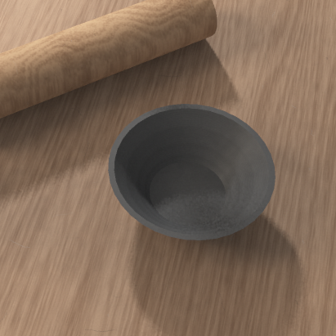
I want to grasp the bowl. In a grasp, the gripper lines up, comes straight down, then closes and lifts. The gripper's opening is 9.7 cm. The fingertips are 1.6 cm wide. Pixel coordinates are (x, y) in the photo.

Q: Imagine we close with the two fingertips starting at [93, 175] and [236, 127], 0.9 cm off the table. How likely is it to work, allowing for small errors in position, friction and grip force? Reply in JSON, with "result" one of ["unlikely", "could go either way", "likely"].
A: {"result": "could go either way"}
